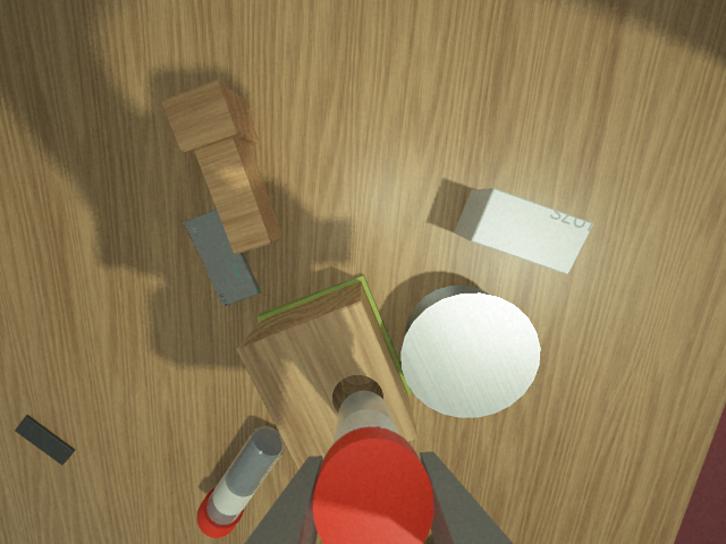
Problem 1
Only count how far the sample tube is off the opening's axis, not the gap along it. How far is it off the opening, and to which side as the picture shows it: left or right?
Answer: 2.8 mm to the right
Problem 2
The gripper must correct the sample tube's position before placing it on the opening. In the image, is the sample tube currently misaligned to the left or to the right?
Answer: To the right
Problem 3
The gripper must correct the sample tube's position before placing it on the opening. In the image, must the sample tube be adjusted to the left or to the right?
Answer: To the left
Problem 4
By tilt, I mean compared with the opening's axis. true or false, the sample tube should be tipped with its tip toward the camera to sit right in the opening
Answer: true
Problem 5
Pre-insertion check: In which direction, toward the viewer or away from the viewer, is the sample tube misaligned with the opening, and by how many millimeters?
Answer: Away from the viewer, 3.1 mm
